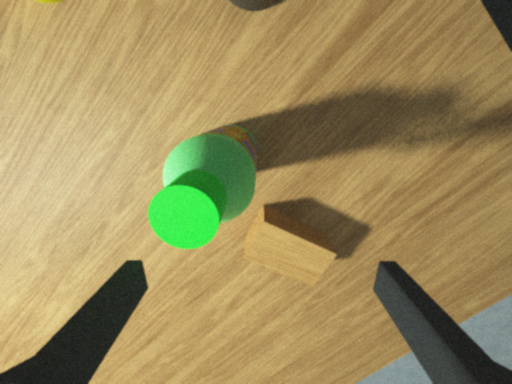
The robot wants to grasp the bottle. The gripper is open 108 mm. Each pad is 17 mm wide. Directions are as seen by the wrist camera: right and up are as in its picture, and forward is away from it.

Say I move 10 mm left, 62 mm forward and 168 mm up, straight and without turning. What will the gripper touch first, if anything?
Nothing

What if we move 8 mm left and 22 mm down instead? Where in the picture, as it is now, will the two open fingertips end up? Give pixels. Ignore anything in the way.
(127, 320) and (357, 322)
